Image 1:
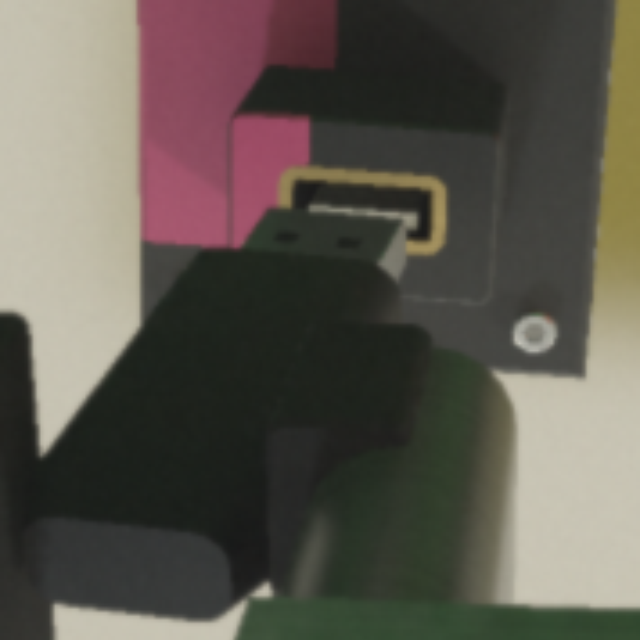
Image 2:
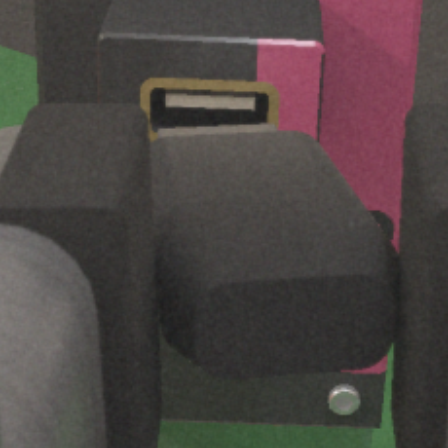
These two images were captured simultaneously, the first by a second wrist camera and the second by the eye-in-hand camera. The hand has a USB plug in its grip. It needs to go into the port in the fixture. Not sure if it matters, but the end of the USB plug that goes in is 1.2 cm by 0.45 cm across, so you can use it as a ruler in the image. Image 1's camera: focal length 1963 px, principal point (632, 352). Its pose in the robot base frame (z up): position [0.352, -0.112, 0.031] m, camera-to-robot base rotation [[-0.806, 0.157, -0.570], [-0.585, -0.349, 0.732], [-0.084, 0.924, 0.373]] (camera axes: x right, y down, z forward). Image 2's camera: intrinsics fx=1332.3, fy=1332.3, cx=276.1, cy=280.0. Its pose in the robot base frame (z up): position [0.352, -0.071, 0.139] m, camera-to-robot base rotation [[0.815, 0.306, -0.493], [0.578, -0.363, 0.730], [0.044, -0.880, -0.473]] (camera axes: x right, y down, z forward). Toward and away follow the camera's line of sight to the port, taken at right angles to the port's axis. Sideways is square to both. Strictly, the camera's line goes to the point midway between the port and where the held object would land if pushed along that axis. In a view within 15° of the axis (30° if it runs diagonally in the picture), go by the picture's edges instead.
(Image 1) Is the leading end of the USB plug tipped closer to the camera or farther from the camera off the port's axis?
Closer

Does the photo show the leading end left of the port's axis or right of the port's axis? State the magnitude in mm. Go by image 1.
Left, 1 mm

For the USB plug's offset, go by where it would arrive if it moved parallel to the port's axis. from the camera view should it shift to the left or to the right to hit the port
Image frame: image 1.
to the right

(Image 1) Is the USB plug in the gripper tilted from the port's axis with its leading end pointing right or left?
Right

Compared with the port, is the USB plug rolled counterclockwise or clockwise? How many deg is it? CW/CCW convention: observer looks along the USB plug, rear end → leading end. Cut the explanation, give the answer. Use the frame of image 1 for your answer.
Counterclockwise, 3 degrees
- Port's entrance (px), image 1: (362, 210)
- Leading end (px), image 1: (337, 234)
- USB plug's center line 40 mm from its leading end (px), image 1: (175, 493)
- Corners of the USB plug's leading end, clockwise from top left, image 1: (268, 204), (405, 217), (407, 264), (271, 251)
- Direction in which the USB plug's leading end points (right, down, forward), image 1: [0.15, -0.49, 0.86]
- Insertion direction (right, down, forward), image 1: [-0.01, -0.38, 0.93]
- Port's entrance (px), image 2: (209, 112)
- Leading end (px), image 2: (216, 147)
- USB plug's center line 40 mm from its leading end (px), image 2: (275, 281)
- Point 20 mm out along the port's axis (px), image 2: (199, 189)
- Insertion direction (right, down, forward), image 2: [0.00, -0.47, 0.88]
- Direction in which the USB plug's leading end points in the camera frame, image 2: [-0.15, -0.34, 0.93]
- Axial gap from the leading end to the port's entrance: 8 mm
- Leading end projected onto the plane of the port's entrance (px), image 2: (219, 117)
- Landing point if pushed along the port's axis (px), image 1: (349, 204)
